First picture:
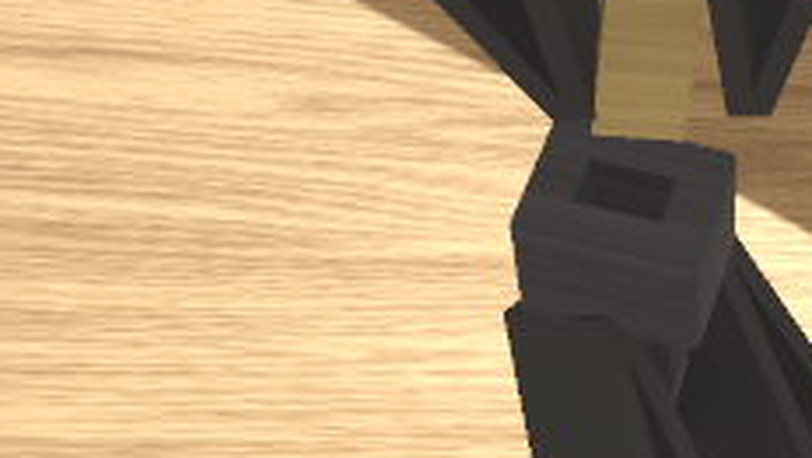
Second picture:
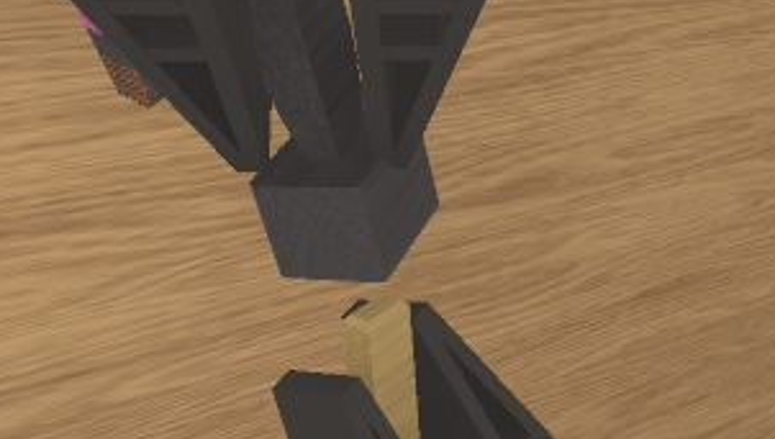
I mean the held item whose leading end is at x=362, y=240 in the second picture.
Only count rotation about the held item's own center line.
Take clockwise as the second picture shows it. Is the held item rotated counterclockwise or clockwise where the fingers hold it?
clockwise
